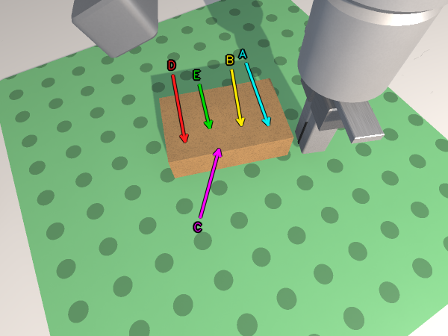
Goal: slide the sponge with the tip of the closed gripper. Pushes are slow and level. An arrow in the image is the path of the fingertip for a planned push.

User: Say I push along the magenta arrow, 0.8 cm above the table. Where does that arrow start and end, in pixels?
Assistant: From (200, 217) to (218, 149)

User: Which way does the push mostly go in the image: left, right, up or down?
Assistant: up

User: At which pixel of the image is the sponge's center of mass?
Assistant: (223, 126)

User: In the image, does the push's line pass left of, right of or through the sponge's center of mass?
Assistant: Through it

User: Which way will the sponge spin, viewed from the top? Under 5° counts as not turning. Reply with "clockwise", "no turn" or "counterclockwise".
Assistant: no turn
